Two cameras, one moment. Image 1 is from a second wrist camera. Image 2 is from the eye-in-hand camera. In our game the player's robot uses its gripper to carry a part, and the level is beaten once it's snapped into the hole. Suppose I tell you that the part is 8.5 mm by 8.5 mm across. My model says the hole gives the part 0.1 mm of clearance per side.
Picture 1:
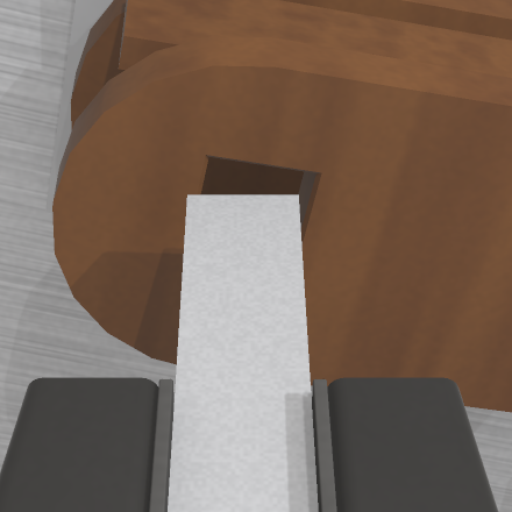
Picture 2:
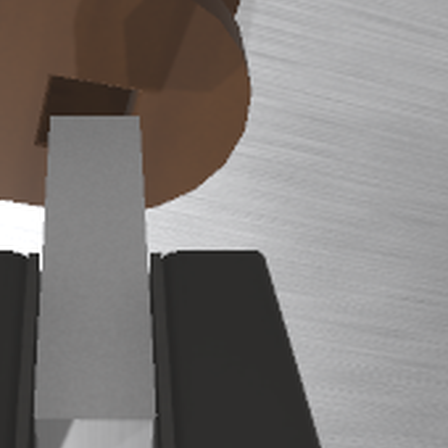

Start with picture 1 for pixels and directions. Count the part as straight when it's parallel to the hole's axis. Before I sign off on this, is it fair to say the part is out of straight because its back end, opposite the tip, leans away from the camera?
Yes
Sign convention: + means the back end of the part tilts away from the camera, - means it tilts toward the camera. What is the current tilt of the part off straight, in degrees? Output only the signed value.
+2
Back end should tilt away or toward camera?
toward
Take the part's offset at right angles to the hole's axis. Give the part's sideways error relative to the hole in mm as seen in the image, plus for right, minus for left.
-1 mm
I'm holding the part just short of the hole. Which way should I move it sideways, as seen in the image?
Right.
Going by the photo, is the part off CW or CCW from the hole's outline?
It's off 11° CCW.
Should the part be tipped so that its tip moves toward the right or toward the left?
Its tip should move toward the left.
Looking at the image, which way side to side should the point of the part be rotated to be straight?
Left
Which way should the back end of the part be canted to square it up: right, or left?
It should be canted right.
